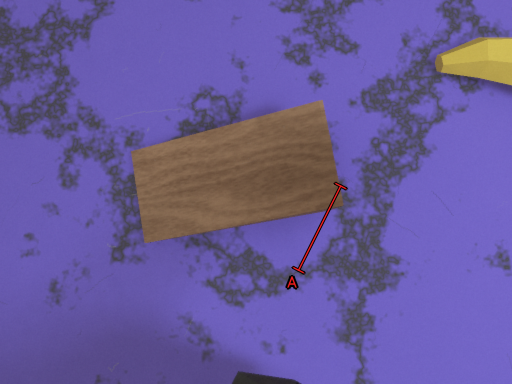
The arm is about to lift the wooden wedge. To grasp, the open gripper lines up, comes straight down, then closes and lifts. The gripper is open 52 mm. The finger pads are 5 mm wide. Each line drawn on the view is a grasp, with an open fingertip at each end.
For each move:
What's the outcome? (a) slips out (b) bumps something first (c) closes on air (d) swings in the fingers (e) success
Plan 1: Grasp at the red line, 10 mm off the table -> a
